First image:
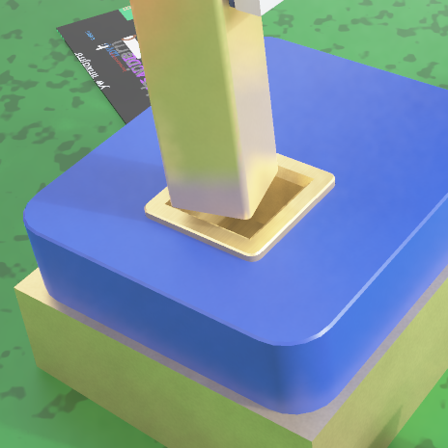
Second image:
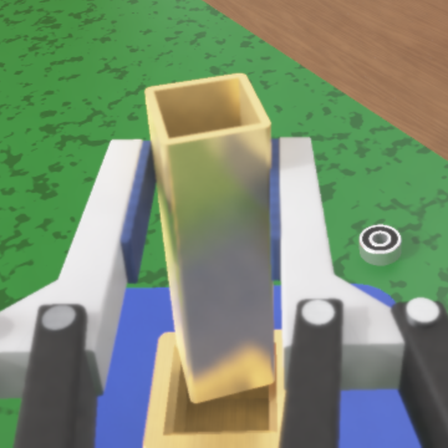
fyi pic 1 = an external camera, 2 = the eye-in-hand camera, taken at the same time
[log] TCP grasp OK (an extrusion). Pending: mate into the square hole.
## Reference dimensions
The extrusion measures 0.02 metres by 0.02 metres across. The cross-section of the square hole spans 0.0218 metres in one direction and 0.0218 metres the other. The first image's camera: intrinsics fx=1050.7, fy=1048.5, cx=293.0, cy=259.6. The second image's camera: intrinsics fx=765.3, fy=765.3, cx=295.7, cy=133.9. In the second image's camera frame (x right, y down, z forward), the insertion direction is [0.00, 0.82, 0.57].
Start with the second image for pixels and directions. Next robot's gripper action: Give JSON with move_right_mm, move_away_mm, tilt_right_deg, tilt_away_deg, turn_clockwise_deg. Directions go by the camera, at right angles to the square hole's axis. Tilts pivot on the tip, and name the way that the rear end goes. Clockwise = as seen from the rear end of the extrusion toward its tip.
{"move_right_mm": -0.9, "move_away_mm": -4.2, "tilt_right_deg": 0, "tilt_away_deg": 0, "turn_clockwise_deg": 16}
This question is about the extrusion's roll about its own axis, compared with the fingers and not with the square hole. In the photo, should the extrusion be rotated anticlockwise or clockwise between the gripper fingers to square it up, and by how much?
It should be rotated 16° clockwise between the fingers.
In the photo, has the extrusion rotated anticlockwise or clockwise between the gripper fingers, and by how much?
It has rotated 16° anticlockwise between the fingers.
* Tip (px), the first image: (225, 186)
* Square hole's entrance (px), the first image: (239, 191)
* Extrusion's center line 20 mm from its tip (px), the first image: (214, 116)
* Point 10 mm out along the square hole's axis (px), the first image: (235, 158)
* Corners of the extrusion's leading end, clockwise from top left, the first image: (202, 155), (280, 167), (249, 220), (168, 206)
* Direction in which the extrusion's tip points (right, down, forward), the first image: [0.08, 0.73, 0.68]
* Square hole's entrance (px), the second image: (223, 385)
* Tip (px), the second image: (224, 359)
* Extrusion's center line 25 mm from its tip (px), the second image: (219, 285)
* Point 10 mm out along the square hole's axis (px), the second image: (220, 358)
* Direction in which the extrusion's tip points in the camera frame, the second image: [0.00, 0.82, 0.57]
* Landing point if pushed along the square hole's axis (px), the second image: (225, 371)
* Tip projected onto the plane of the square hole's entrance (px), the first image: (227, 200)
